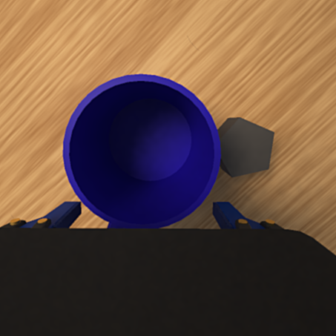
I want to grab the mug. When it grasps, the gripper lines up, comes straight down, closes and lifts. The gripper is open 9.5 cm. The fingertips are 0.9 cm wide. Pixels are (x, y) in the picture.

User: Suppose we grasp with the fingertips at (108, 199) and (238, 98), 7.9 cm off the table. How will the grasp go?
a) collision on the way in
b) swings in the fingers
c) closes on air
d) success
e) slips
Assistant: a
